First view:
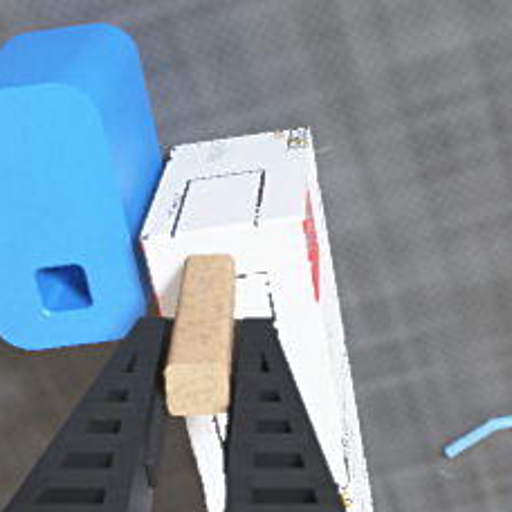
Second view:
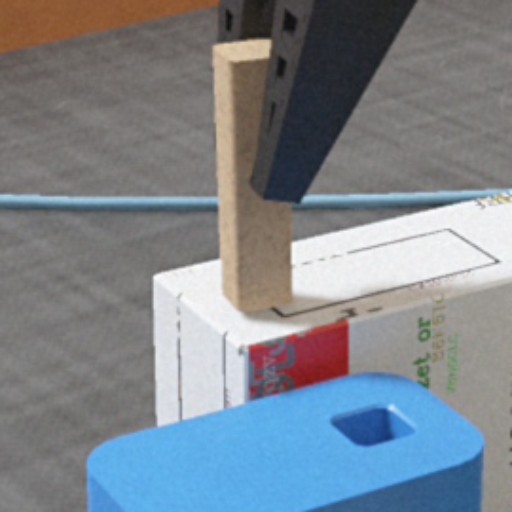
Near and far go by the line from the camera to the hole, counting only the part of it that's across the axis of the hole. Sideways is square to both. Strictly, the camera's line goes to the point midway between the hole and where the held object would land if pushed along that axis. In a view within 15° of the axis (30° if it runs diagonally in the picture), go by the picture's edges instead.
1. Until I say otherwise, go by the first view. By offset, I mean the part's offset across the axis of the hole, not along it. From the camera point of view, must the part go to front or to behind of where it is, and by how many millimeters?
To behind, 16 mm

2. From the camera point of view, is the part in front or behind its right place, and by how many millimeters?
In front, 16 mm

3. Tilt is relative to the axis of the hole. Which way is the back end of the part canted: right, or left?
It's canted right.

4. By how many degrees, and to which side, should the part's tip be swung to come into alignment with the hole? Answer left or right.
2.3 degrees, right

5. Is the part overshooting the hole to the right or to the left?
right

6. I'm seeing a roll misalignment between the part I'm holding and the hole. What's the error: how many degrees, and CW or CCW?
7.9° CW

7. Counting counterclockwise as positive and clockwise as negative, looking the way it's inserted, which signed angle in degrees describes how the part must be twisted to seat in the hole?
7.9°
